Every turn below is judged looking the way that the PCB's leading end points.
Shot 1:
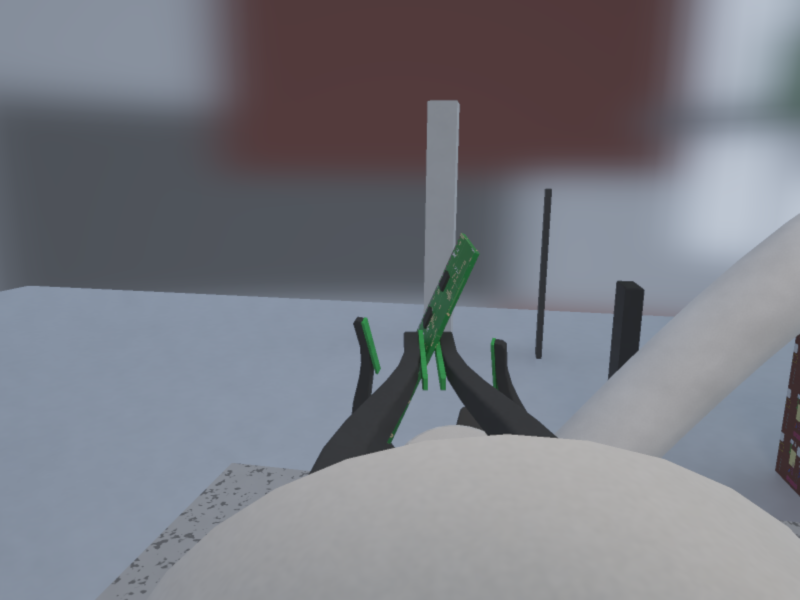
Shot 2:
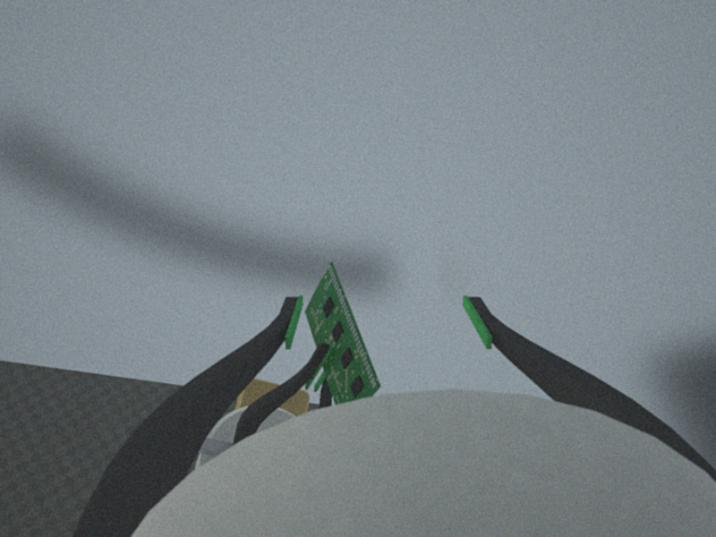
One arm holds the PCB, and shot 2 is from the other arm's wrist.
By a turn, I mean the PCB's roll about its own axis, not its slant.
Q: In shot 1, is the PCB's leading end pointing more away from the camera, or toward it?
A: away

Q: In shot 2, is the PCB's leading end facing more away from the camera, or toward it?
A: toward

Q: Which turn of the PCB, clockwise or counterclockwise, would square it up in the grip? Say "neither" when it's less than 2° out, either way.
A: counterclockwise
